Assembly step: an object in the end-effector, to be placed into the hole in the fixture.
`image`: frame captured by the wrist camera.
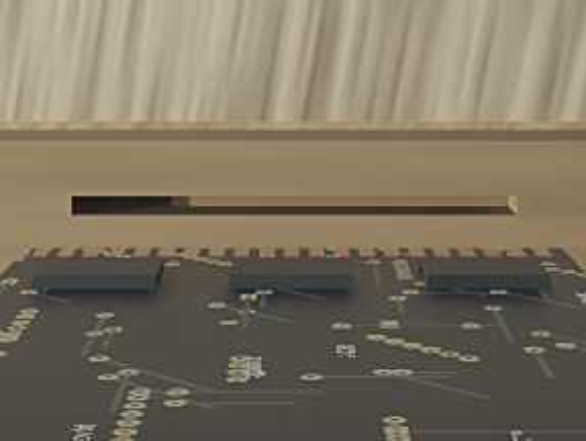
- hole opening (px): [294, 205]
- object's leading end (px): [294, 257]
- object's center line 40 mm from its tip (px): [293, 390]
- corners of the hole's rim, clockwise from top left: [71, 195], [516, 195], [516, 215], [71, 215]
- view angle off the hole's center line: 9°
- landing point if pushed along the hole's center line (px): [294, 205]
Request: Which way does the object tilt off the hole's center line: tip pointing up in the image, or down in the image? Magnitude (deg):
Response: 0°
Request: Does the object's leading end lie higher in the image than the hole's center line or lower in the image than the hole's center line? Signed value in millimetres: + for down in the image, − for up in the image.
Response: 0.0
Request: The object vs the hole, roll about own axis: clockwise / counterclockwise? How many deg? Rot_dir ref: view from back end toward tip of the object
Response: 0°
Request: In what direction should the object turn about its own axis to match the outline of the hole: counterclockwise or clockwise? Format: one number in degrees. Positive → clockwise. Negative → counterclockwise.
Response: 0
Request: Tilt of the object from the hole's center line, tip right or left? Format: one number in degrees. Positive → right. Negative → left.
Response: 0
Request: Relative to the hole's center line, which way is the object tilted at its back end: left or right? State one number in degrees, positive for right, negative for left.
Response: 0
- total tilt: 0°
